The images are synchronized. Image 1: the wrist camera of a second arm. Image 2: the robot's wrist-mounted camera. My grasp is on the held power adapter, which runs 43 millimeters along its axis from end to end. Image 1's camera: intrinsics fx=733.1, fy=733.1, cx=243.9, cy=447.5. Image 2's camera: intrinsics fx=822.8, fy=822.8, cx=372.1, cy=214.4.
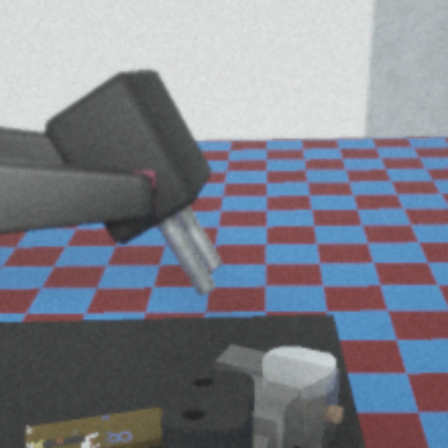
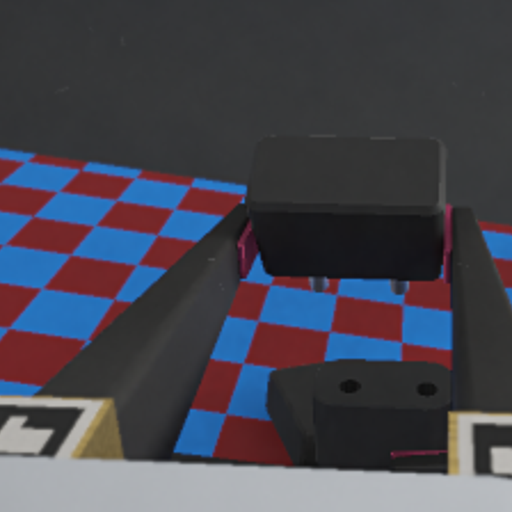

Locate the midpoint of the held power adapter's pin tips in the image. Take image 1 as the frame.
(211, 279)
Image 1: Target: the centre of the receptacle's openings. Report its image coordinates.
(198, 398)
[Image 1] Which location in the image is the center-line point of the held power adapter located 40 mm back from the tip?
(111, 109)
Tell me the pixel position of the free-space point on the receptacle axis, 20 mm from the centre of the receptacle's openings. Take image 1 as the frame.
(195, 315)
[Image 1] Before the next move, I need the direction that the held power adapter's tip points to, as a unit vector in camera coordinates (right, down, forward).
[0.49, 0.78, 0.39]
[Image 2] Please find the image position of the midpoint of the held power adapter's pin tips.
(359, 287)
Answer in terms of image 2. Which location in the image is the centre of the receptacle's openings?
(388, 387)
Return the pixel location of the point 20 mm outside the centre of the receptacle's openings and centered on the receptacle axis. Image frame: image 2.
(387, 317)
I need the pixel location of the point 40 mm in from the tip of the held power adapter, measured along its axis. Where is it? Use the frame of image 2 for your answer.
(348, 180)
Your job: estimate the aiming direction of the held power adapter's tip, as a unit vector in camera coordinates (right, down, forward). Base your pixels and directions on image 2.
[0.04, 0.59, 0.80]
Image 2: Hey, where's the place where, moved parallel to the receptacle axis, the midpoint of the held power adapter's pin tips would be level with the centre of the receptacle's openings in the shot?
(362, 379)
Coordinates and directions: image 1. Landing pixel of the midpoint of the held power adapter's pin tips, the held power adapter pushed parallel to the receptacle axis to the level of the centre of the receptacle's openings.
(214, 387)
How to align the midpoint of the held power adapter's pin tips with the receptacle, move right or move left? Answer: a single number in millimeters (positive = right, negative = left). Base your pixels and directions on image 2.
6.3
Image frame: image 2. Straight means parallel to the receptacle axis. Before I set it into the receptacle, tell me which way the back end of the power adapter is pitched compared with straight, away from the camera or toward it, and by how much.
Toward the camera by 30°
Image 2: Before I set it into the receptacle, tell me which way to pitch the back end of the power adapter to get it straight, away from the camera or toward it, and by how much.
Away from the camera by 30°
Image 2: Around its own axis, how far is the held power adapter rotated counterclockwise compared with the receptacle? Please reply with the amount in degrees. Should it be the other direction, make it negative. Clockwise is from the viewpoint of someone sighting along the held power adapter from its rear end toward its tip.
1
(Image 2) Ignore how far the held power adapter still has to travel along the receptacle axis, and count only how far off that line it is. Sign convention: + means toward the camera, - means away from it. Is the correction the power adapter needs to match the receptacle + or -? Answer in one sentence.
The correction is +.
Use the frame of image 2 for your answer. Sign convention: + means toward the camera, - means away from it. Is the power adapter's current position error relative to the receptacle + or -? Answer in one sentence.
The error is -.
